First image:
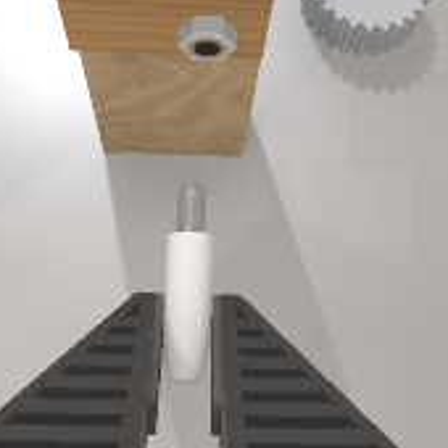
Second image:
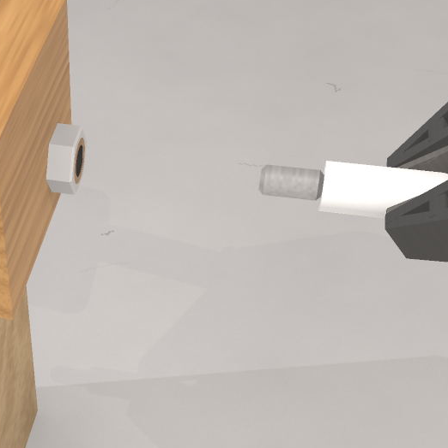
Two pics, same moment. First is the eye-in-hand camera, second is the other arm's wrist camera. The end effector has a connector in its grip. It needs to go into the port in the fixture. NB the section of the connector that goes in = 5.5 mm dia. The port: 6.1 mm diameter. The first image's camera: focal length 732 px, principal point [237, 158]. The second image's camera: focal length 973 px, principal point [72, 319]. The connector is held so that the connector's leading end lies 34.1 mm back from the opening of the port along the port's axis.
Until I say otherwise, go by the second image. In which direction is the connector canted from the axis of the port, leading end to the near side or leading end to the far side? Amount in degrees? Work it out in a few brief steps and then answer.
If it were straight, the connector would be seen about 89° from end-on
It's seen about 89° from end-on
Its tail end leans 89 - 89 = 0°
Final answer: 0°
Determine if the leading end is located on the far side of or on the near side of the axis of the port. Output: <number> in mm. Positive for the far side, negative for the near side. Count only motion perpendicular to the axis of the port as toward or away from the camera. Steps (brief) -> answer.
The second image: leading end at [260, 179], port at [79, 160]
The first image: leading end at [192, 186], port at [207, 48]
Let g be the gap along the axis, d the offset away from the second image's camera, and s the offset downward in the second image
s ≈ -0.7 mm
In the second image it looks 32.8 mm out along the axis: 0.98 g + 0.19 d = 32.8
In the first image it looks -2.2 mm across the axis (right is positive): 0.77 d - 0.64 s = -2.2
Solving: g = 34.1 mm, d = -3.4 mm
Final answer: -3.4
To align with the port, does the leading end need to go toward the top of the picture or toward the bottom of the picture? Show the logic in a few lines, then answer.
Leading end at [260, 179], port at [79, 160]
Gap along the axis ≈ 34.1 mm
Pushed straight in, it lands at [76, 156]
Its miss has a component of 3.9 px toward the top of the picture
Scale that way ≈ 5.36 px/mm
Offset = 3.9 / 5.36 = 0.7 mm
Final answer: Down
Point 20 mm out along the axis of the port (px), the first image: [204, 129]
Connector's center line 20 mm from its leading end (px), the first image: [188, 283]
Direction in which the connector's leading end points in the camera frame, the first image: [0.01, -0.91, 0.41]
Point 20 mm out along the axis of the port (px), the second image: [183, 173]
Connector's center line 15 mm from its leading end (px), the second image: [345, 188]
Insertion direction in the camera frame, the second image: [-0.97, -0.15, 0.18]
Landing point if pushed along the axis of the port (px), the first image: [197, 41]
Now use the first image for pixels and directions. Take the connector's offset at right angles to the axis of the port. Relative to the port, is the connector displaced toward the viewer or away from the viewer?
Toward the viewer
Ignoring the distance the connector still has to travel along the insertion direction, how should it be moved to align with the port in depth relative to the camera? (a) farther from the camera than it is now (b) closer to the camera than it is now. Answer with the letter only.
a
